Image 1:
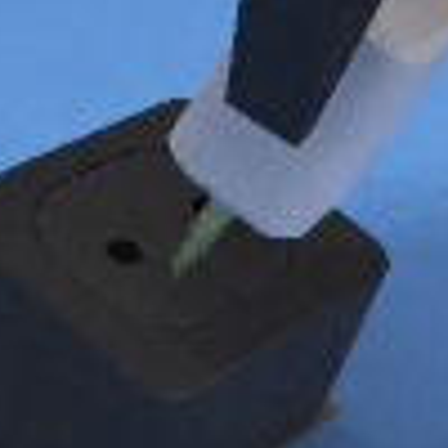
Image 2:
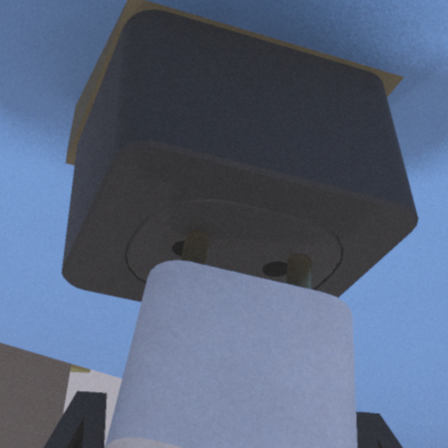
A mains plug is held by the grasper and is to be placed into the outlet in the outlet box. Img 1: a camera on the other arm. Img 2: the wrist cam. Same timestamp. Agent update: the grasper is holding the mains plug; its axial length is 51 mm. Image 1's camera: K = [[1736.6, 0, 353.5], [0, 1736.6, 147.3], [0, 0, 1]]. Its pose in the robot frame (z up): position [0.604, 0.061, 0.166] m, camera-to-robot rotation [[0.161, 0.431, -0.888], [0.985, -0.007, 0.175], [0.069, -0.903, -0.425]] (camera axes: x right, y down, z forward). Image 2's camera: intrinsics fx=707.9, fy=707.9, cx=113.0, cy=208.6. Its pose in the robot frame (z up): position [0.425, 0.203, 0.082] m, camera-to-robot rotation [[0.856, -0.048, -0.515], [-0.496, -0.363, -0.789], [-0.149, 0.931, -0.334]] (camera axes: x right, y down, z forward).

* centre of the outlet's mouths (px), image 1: [167, 229]
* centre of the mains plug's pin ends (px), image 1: [206, 247]
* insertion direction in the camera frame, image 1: [-0.33, 0.76, 0.57]
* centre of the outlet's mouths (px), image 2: [232, 259]
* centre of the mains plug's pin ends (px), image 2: [248, 248]
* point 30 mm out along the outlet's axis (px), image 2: [240, 407]
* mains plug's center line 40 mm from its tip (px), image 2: [226, 441]
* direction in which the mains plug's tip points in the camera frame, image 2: [0.22, -0.65, 0.73]
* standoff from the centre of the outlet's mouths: 2 mm
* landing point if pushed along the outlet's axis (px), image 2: [247, 238]
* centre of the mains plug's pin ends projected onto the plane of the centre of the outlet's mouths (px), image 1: [202, 258]
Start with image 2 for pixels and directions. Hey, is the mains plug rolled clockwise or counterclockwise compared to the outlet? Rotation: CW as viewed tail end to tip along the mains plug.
counterclockwise
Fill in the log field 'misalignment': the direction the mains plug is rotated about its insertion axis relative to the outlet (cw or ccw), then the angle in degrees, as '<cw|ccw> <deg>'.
ccw 13
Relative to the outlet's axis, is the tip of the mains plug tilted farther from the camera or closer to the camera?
farther
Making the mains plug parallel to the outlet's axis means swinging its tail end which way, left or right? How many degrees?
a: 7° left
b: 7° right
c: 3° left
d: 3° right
b
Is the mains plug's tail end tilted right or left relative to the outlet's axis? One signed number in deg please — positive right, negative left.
-7
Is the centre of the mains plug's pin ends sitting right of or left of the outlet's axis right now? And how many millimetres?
right, 3 mm
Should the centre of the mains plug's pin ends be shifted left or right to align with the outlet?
left
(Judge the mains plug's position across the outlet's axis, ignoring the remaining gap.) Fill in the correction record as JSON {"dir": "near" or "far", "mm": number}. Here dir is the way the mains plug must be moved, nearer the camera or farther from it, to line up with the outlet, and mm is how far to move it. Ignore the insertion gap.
{"dir": "far", "mm": 7}
